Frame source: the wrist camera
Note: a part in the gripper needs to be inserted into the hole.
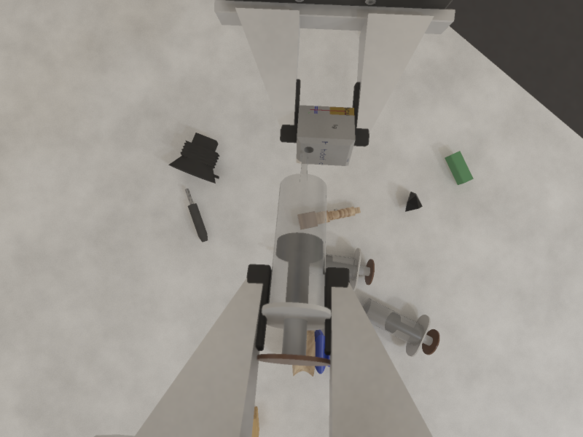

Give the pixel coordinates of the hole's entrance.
(308, 149)
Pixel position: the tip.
(305, 154)
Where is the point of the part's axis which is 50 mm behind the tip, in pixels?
(300, 244)
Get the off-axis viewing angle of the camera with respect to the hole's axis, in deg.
50 degrees
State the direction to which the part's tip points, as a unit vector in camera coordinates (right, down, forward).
[0.06, -0.88, 0.47]
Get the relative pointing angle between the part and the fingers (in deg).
5 degrees
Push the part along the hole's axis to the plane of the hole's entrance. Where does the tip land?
(305, 151)
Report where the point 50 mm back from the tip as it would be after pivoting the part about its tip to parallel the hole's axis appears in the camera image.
(300, 245)
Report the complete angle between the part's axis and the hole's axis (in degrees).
1 degree
